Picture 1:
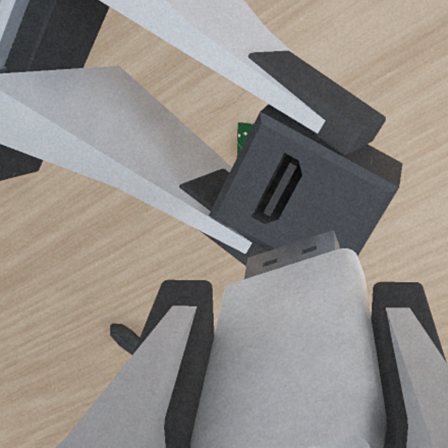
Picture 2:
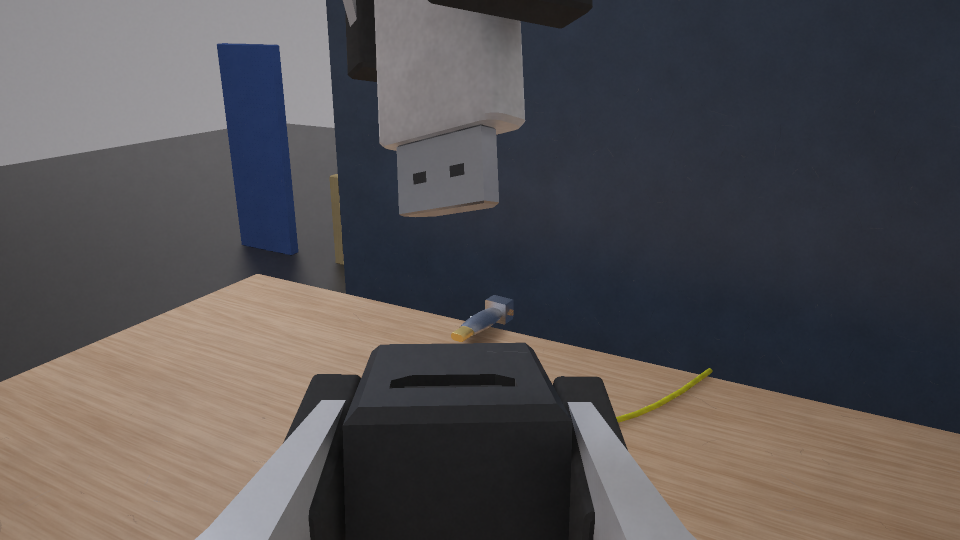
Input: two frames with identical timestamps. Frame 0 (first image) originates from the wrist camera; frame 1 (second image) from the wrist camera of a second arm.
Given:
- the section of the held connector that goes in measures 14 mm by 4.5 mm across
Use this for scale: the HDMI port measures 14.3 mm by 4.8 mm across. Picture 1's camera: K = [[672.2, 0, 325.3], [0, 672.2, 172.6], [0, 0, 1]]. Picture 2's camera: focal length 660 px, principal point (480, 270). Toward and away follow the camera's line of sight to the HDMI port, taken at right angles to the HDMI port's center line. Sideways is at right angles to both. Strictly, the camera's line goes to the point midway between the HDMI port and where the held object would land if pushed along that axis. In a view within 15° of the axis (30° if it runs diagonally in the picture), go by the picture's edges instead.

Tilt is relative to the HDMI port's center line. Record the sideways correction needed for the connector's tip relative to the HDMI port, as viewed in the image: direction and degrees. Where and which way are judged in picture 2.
Left, 2°
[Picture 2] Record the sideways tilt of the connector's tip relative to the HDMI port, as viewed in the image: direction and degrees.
Right, 2°
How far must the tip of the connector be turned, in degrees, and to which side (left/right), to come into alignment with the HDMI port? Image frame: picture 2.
2 degrees, left
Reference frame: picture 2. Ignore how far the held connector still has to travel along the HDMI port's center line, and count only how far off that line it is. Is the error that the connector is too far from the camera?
Yes
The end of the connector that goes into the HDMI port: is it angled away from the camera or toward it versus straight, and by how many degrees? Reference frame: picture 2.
Toward the camera, 10°
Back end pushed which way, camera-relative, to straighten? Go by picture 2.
Toward the camera.
